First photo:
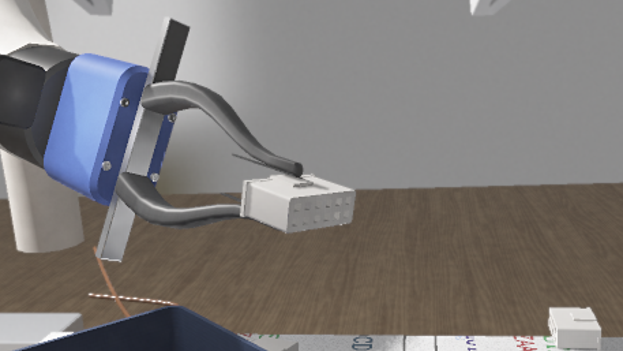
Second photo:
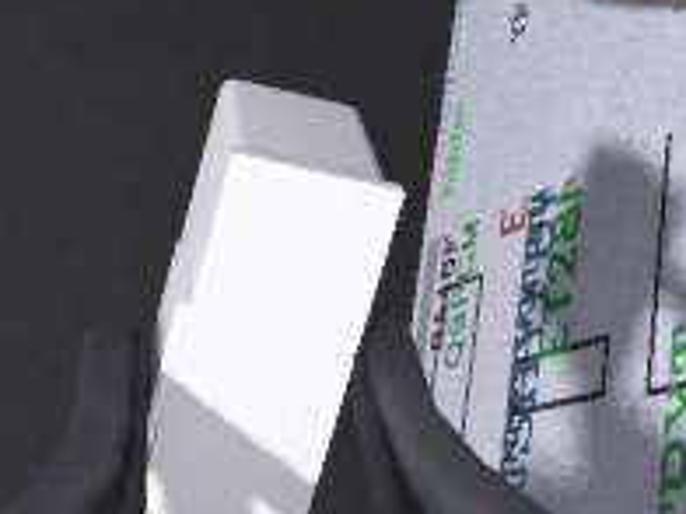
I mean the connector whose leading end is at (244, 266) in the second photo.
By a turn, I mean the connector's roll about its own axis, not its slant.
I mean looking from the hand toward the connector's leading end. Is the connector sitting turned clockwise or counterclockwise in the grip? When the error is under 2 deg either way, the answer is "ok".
clockwise
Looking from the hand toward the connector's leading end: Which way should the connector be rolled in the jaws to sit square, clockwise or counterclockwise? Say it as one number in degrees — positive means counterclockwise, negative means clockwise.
15.1
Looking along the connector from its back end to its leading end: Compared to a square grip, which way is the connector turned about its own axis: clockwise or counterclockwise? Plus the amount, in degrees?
clockwise, 15.1 deg
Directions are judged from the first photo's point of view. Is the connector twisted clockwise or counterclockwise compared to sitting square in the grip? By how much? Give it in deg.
counterclockwise, 15.1 deg
